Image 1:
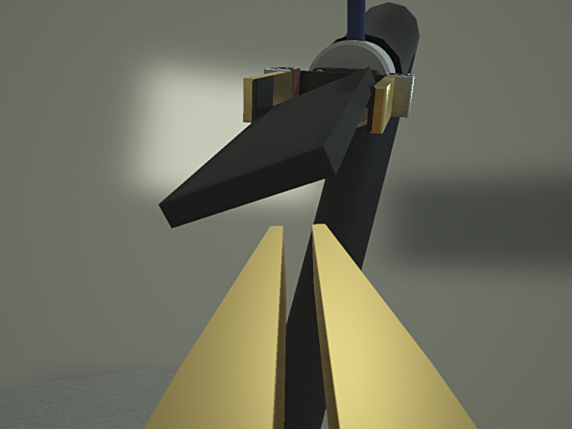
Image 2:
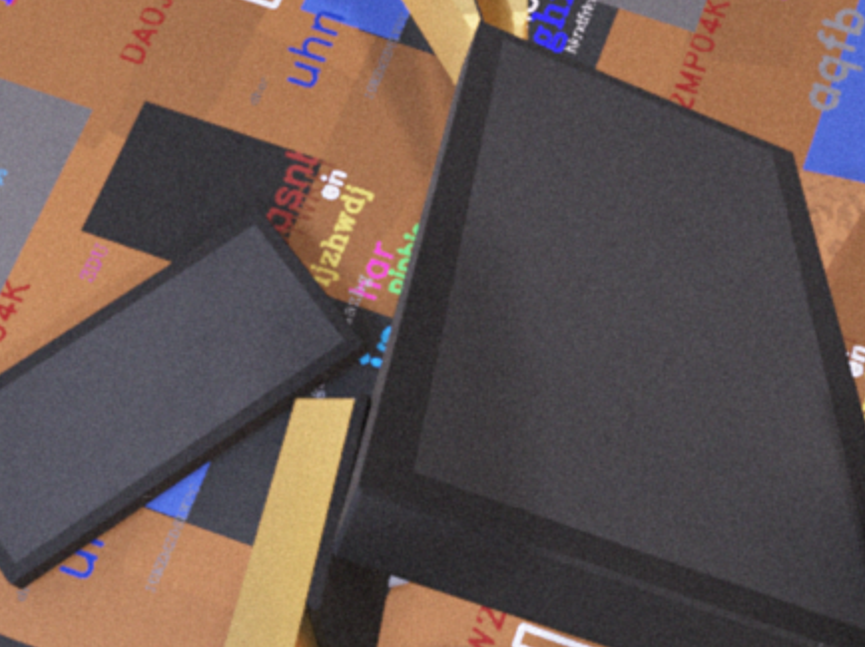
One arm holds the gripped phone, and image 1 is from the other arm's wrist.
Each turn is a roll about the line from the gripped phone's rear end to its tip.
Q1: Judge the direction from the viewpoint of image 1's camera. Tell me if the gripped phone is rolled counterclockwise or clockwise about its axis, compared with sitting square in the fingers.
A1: counterclockwise
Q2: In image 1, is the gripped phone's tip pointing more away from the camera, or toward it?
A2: toward
